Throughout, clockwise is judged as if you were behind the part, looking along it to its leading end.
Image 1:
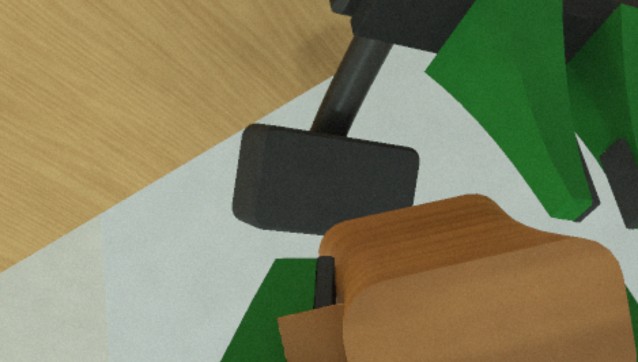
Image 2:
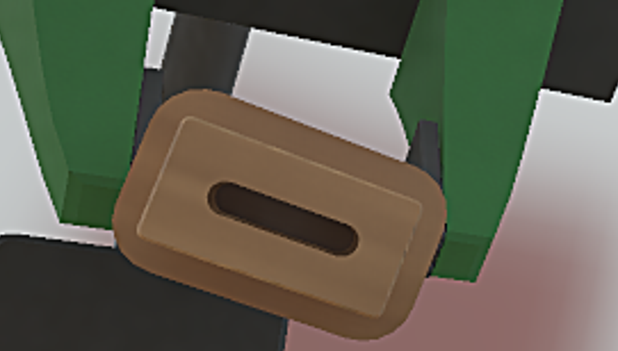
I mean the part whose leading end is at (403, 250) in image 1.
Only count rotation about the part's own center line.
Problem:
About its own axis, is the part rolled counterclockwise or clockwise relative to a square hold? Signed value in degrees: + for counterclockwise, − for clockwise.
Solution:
12
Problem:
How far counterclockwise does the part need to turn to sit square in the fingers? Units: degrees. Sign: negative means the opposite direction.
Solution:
-12
